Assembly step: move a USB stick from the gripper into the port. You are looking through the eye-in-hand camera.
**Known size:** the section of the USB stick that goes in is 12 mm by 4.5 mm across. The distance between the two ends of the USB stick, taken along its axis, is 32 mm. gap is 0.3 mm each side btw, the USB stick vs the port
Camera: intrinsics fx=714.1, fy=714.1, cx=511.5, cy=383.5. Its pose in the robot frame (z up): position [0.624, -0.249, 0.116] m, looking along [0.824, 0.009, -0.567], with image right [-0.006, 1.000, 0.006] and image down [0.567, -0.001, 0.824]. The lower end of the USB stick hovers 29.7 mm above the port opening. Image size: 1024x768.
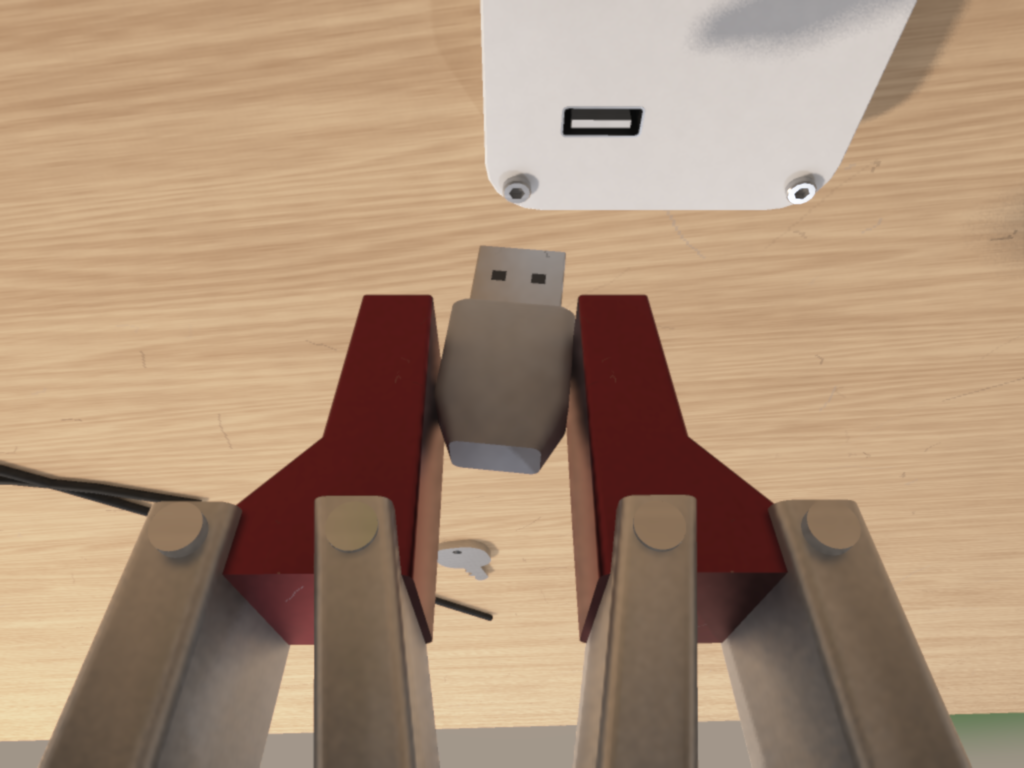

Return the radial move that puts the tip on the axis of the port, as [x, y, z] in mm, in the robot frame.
[-1.1, 13.3, 0.0]

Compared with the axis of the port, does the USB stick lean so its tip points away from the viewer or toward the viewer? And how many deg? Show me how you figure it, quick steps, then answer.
If it were straight, the USB stick would be seen about 46° from end-on
It's seen about 44° from end-on
Its back end leans 46 - 44 = 2° toward the viewer, so its tip points away from the viewer
Final answer: 2° away

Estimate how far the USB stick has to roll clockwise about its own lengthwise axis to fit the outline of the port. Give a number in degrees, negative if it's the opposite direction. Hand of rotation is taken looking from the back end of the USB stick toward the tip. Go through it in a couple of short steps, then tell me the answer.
Across its tip, its midline runs from (480, 255) to (565, 262)
Matched to the port, that would run from (480, 255) to (565, 262)
So it's rolled about 0°
Final answer: 0

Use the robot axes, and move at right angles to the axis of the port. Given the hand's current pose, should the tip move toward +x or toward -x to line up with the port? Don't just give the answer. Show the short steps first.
Move to the right ≈ 13.4 mm, along [-0.13, 0.99, 0.00]
Move away from the viewer ≈ 0.6 mm, along [0.99, 0.13, 0.00]
x: 13.4 × -0.13 + 0.6 × 0.99 = -1.1 mm
Final answer: -x

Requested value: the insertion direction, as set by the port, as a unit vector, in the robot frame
[0.00, 0.00, -1.00]

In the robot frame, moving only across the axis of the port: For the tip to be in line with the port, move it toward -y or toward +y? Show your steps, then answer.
Move to the right ≈ 13.4 mm, along [-0.13, 0.99, 0.00]
Move away from the viewer ≈ 0.6 mm, along [0.99, 0.13, 0.00]
y: 13.4 × 0.99 + 0.6 × 0.13 = 13.3 mm
Final answer: +y

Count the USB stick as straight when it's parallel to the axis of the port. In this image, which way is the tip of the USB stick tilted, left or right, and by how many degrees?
Right, 6 degrees

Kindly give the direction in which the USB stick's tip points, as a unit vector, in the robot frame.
[0.02, 0.11, -0.99]

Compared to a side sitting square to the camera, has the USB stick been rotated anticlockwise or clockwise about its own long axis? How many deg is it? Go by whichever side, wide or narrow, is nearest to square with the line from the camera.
5° anticlockwise

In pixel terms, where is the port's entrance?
(602, 122)

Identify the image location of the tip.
(522, 259)

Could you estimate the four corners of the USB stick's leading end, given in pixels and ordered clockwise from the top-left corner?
(479, 243), (566, 250), (564, 274), (480, 267)

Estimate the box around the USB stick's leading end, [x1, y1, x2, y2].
[479, 243, 566, 274]

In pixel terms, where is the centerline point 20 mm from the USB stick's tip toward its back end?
(506, 373)

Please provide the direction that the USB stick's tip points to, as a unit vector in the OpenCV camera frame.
[0.11, -0.80, 0.58]

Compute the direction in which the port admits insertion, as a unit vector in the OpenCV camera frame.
[-0.01, -0.82, 0.57]

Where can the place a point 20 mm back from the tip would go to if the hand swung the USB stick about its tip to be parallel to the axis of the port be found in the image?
(524, 376)

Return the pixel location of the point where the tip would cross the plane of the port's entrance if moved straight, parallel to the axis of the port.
(519, 127)
